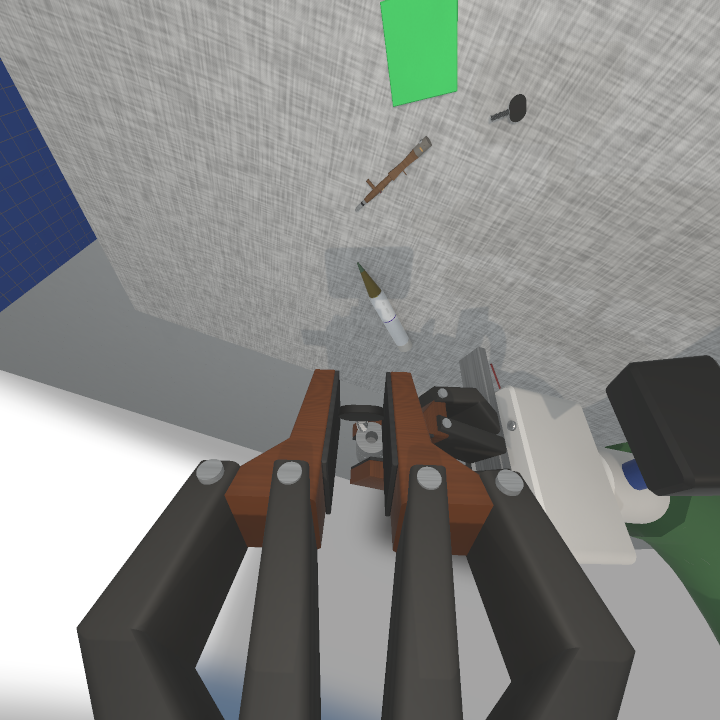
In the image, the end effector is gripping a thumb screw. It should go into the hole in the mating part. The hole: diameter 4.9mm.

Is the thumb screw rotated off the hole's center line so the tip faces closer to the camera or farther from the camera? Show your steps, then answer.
If it were straight, the thumb screw would be seen about 19° from end-on
It's seen about 13° from end-on
Its tail end leans 19 - 13 = 6° closer to the camera, so its tip points farther from the camera
Answer: farther
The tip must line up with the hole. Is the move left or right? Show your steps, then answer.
Tip at (362, 426), hole at (371, 437)
Gap along the axis ≈ 14.0 mm
Pushed straight in, it lands at (361, 438)
Its miss has a component of 9.6 px left
Scale that way ≈ 2.59 px/mm
Offset = 9.6 / 2.59 = 3.7 mm
Answer: right
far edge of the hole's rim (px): (372, 431)
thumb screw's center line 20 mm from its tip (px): (361, 409)
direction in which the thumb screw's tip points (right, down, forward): [0.02, 0.43, 0.90]
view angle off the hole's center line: 17 degrees
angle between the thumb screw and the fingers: 61 degrees
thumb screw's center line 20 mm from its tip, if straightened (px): (363, 403)
